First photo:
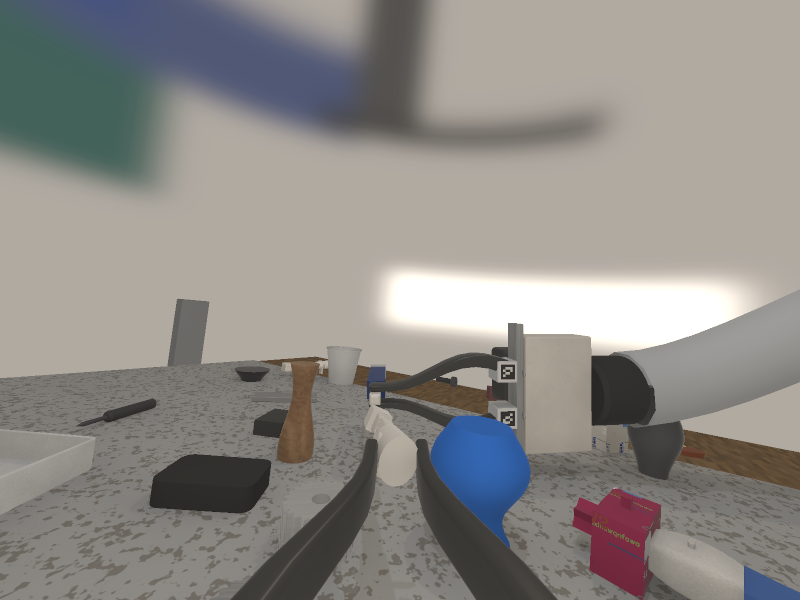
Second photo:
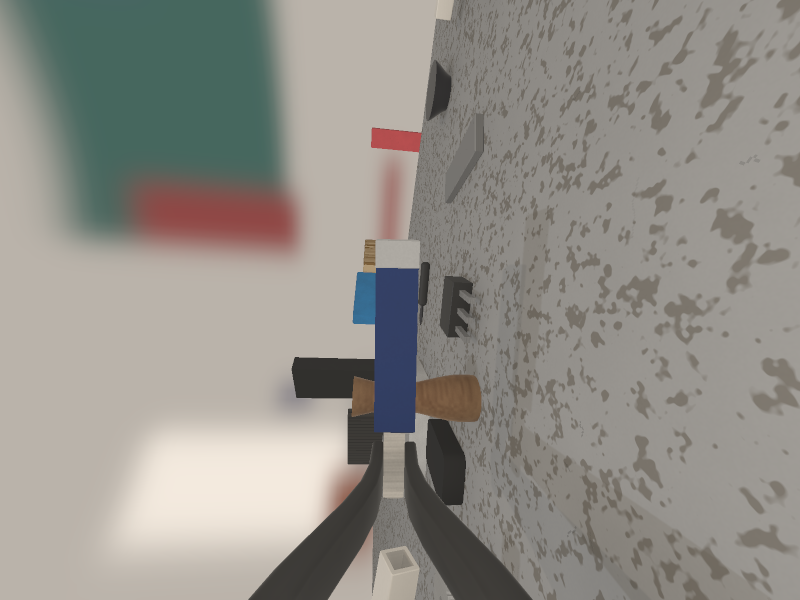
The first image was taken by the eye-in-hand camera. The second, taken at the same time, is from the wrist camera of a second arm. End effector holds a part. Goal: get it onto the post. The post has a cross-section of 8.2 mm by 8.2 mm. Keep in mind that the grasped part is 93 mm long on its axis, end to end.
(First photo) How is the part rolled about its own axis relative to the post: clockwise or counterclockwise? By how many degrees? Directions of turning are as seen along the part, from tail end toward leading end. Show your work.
Across its leading end, its midline runs from (372, 426) to (380, 407)
Matched to the post, that would run from (376, 427) to (376, 406)
So it's rolled about 25° clockwise
Final answer: 25° clockwise

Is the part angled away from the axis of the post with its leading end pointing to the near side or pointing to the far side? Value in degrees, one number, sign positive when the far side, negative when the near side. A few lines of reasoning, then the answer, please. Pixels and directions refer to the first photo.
Leading end at (376, 417)
50 mm back along its center line: (385, 434)
If it were straight, that would be at (372, 451)
The difference has a component of 16.6 px to the near side
At about 1.97 px/mm, that's 16.6 / 1.97 = 8.4 mm
Its tail end leans asin(8.4 / 50) = 10° that way, so its leading end points to the far side
Final answer: 10

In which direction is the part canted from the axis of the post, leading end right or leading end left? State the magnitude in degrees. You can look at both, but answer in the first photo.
6° left

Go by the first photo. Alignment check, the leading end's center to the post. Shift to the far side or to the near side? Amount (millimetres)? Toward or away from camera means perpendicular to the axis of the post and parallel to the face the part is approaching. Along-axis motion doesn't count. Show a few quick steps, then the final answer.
The first photo: leading end at (376, 417), post at (374, 400)
The second photo: leading end at (399, 559), post at (393, 494)
Let g be the gap along the axis, d the offset away from the first photo's camera, and s the offset to the right in the first photo
s ≈ 2.3 mm
In the first photo it looks 10.4 mm out along the axis: 0.29 g + 0.96 d - 0.02 s = 10.4
In the second photo it looks 22.7 mm out along the axis: 0.8 g - 0.06 d + 0.6 s = 22.7
Solving: g = 26.9 mm, d = 2.8 mm
Final answer: 2.8 mm to the near side

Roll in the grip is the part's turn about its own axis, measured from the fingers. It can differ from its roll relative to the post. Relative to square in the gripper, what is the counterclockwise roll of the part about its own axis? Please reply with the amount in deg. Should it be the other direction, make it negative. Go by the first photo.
-24

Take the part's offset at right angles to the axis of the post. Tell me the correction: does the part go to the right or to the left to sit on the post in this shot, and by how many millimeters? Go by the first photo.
To the left, 2.3 millimeters
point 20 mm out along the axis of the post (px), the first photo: (373, 409)
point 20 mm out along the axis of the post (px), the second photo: (392, 539)
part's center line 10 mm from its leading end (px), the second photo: (395, 584)
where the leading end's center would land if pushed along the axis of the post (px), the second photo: (400, 497)
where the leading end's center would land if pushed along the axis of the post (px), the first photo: (377, 404)
